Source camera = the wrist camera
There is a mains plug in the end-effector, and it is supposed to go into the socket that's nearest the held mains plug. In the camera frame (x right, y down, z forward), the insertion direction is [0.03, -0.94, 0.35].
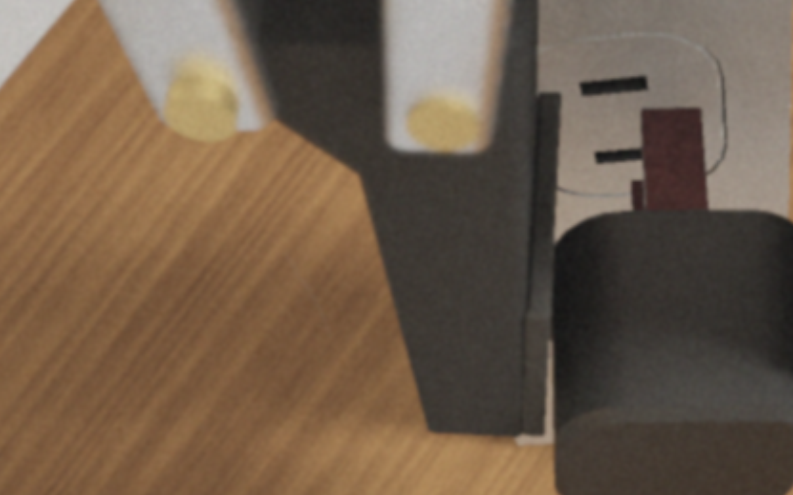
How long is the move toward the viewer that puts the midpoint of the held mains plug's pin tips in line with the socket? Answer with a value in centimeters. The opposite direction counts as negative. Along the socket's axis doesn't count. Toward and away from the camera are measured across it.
-0.28

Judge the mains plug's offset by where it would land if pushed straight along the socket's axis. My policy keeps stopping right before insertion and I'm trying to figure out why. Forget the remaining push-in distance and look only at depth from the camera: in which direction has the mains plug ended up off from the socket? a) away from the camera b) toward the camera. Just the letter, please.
b

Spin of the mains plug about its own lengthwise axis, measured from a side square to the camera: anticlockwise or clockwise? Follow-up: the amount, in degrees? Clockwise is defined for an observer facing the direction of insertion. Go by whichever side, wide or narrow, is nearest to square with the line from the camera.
Clockwise, 8°

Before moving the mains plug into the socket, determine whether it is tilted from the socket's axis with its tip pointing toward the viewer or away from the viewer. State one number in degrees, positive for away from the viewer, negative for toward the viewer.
0

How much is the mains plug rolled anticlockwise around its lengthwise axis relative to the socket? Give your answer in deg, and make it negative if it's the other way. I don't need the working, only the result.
-10

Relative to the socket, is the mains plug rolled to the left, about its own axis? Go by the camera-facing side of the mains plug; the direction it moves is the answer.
No

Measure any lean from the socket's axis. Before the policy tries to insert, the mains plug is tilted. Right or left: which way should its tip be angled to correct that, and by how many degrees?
Right, 2 degrees

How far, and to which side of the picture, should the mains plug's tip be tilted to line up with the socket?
2° to the right

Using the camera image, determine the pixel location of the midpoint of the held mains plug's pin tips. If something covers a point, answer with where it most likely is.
(664,146)

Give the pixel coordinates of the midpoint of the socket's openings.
(620,122)

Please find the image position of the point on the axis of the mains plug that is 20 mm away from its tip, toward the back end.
(673,308)

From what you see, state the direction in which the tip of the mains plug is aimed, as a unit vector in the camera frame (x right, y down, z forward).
[0.00, -0.94, 0.35]

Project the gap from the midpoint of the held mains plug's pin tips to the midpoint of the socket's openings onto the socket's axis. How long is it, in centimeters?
0.55 cm

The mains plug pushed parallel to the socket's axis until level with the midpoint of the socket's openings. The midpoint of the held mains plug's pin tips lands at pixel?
(663,104)

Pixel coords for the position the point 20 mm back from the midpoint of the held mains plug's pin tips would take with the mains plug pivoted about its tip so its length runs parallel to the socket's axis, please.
(666,308)
